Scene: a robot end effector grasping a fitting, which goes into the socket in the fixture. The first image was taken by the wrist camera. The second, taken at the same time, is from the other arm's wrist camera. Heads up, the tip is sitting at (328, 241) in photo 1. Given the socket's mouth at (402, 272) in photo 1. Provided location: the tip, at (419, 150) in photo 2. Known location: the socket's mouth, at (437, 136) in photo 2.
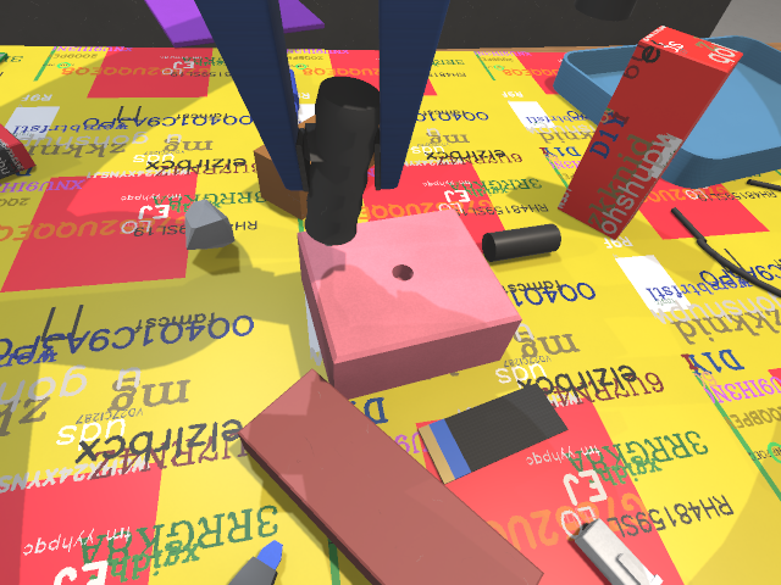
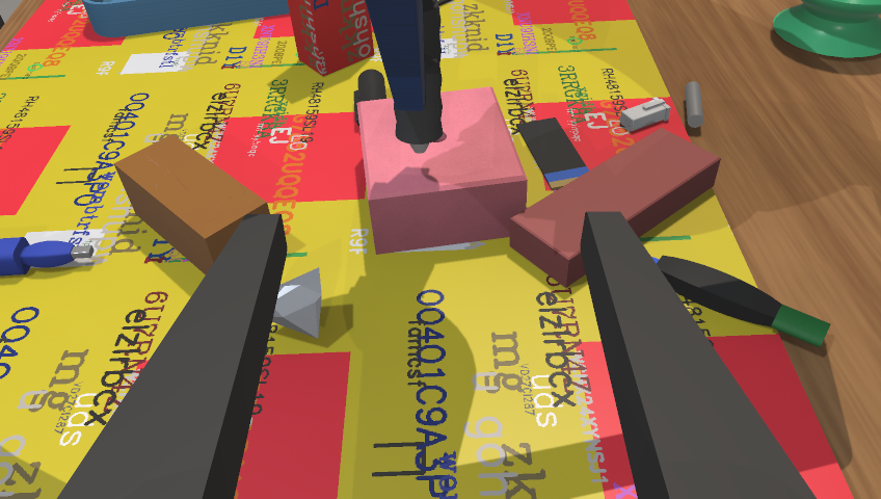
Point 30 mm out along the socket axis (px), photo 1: (413, 208)
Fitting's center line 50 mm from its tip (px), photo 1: (349, 102)
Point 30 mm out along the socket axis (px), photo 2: (433, 69)
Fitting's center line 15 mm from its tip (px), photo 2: (418, 112)
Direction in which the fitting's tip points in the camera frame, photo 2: [0.02, 0.80, 0.60]
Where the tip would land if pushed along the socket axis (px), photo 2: (421, 177)
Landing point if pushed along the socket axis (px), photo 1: (329, 266)
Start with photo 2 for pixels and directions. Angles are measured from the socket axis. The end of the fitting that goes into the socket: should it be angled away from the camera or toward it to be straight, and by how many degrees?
Away from the camera, 6.8°
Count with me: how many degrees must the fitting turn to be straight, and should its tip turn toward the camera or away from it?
6.8 degrees, away from the camera.
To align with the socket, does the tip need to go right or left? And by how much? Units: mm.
Right, 6.9 mm
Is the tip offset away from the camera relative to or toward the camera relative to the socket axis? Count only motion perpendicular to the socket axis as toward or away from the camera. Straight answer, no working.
Toward
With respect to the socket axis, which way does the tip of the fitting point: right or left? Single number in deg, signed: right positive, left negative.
-1.9
